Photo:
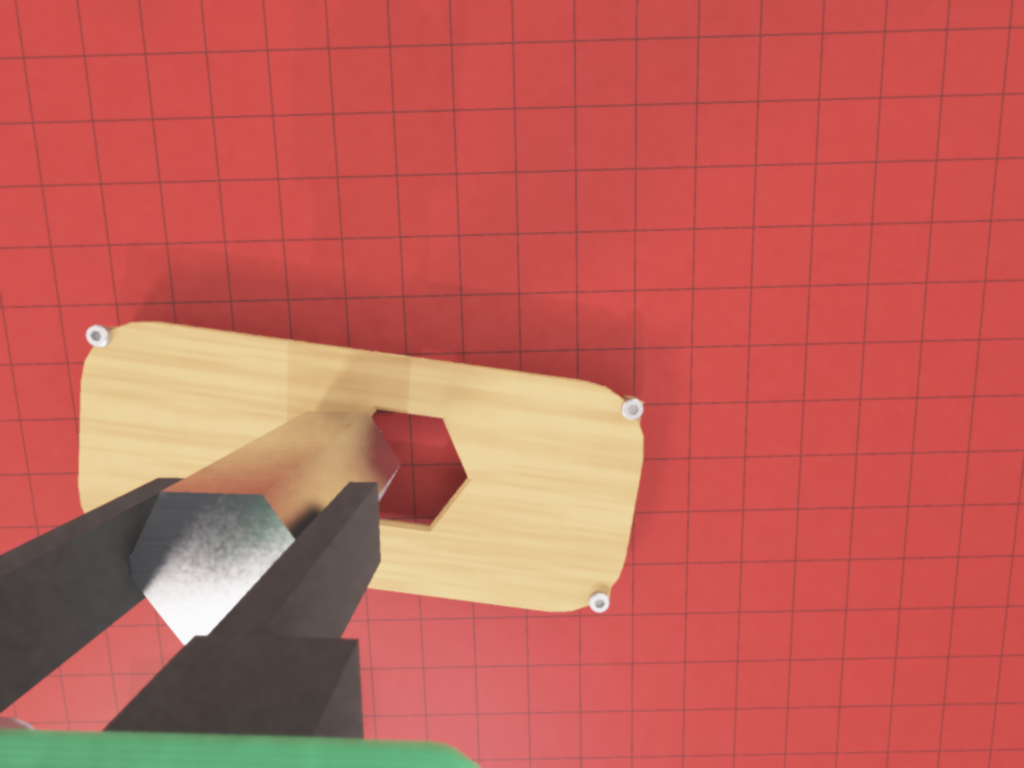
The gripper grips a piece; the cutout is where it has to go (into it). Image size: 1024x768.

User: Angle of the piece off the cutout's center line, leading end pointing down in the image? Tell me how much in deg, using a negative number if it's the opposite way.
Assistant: -5
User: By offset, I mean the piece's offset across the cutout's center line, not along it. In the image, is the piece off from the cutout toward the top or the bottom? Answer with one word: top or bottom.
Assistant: top
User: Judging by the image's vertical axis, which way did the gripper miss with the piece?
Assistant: Up
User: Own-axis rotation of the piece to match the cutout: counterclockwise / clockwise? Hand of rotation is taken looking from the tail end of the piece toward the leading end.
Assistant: clockwise
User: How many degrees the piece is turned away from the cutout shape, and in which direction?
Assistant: 7° counterclockwise
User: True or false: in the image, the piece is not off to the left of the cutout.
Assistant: False
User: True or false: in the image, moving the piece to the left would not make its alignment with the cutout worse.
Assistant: False
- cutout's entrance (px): (402, 469)
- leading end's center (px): (341, 462)
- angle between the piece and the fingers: 1°
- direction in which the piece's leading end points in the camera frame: [0.03, -0.20, 0.98]
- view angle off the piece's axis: 31°
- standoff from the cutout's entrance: 2.7 mm
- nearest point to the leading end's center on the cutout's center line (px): (399, 473)
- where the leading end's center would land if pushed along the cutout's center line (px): (345, 459)
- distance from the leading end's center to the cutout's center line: 15.4 mm
